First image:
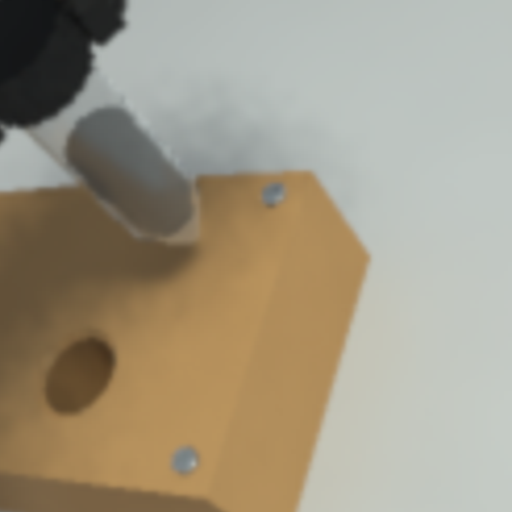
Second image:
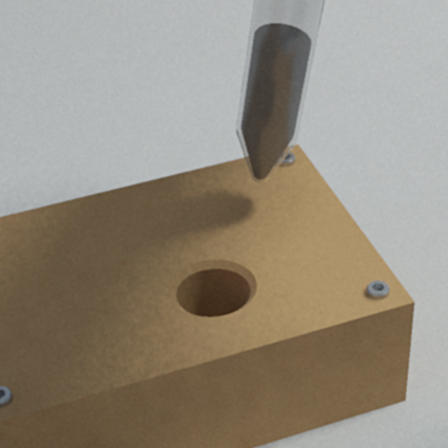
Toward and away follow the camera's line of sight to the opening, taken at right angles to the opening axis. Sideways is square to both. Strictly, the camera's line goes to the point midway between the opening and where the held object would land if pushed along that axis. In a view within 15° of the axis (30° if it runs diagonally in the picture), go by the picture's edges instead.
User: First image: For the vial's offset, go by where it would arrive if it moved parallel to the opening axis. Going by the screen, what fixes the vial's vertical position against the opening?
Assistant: Bring it lower

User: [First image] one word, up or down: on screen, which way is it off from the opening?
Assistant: up

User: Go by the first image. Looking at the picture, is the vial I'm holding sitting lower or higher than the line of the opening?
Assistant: higher

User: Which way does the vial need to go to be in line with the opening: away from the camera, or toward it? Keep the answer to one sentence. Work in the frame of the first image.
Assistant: It needs to go away from the camera.

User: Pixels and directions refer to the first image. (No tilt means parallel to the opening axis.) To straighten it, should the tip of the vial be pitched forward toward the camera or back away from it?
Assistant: The tip should be pitched forward toward the camera.

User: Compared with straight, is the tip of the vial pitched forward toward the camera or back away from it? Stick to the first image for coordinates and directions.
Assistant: The tip is pitched back away from the camera.

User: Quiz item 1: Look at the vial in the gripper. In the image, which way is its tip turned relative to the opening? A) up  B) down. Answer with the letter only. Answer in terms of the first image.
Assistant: A

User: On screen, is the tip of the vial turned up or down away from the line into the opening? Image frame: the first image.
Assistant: up

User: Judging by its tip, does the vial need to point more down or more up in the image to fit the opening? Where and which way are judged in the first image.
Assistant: down
